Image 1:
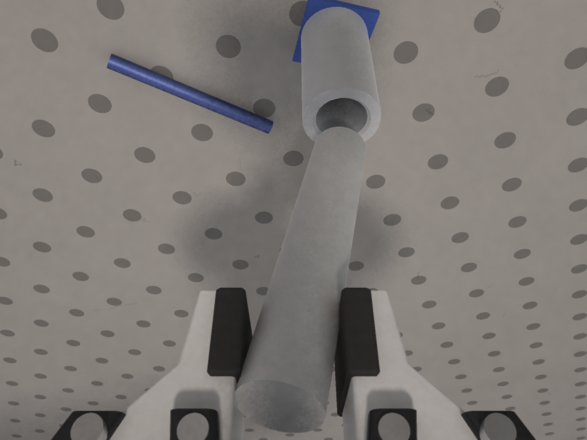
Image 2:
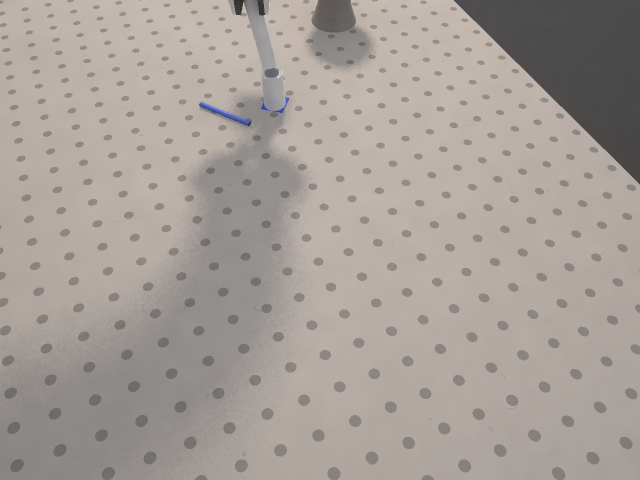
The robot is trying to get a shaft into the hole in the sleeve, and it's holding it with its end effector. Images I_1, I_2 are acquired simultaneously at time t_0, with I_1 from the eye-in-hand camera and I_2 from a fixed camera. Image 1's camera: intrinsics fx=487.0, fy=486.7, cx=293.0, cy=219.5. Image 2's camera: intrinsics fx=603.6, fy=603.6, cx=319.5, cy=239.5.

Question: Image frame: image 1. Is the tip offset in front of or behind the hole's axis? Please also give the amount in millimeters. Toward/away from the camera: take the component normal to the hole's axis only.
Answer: 2 mm behind

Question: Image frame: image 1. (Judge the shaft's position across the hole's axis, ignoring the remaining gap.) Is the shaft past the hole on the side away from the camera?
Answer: Yes

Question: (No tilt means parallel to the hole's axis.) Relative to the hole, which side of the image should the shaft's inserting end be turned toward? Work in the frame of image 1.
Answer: Left

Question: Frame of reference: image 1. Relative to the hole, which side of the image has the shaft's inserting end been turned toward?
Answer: Right

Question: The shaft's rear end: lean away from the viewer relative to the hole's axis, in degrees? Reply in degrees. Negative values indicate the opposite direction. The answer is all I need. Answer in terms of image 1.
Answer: -15

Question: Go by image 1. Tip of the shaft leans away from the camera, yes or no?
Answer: Yes
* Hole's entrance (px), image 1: (341, 121)
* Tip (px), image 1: (339, 150)
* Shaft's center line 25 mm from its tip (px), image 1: (327, 201)
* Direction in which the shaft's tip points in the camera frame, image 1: [0.19, -0.62, 0.76]
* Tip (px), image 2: (269, 65)
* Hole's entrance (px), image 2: (271, 72)
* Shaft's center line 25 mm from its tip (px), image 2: (263, 42)
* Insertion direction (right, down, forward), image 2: [0.02, 0.56, 0.83]
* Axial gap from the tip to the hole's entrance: 10 mm
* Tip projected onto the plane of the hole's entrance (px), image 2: (270, 73)
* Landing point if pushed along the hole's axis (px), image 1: (338, 126)

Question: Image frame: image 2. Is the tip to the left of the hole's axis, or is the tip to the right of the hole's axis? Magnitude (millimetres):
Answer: 1 mm left

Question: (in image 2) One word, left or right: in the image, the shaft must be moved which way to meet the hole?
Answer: right

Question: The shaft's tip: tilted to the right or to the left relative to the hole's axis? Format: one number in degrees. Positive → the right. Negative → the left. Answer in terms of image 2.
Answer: +9

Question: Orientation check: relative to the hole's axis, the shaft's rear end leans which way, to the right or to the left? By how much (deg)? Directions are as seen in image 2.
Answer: 9° left
